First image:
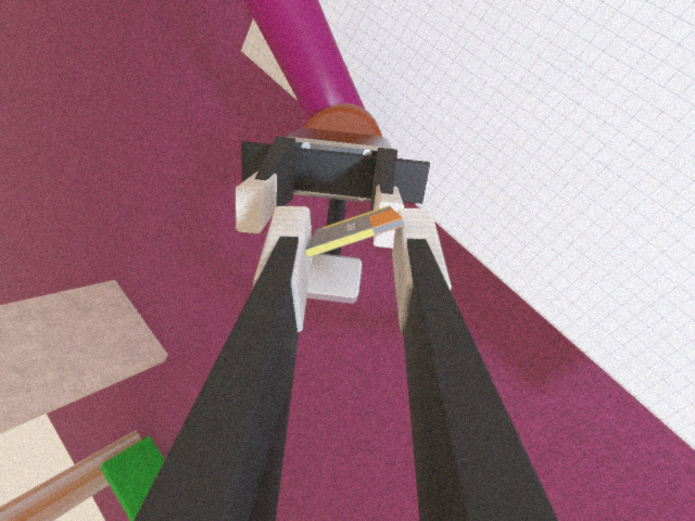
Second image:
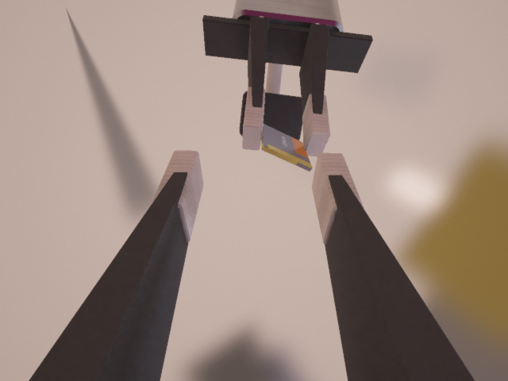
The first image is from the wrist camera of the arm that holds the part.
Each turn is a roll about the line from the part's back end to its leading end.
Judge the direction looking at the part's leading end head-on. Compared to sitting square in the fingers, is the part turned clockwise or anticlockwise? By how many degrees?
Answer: 20 deg clockwise
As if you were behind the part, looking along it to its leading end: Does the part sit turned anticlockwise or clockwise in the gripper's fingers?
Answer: anticlockwise
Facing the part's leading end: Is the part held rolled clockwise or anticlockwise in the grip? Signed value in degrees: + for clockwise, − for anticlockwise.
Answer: +20
